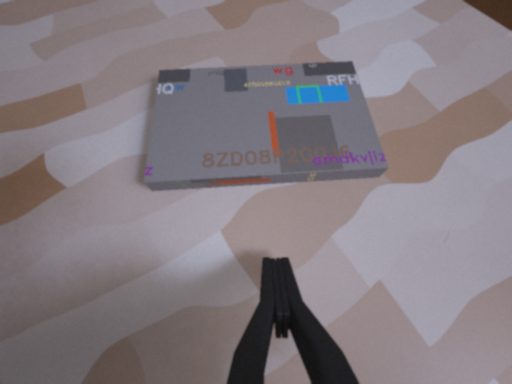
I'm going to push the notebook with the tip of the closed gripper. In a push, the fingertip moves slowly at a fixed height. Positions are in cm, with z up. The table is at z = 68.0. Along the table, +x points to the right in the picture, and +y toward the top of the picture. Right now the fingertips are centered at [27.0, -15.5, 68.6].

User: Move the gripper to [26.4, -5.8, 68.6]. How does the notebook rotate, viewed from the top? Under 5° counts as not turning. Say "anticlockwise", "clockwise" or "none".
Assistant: none

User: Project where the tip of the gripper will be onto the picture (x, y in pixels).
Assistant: [262, 116]

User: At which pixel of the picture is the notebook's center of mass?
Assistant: [261, 120]

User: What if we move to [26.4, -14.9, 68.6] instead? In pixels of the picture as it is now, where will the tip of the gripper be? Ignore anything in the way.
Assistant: [264, 256]

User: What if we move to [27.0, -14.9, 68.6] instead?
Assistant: [274, 255]
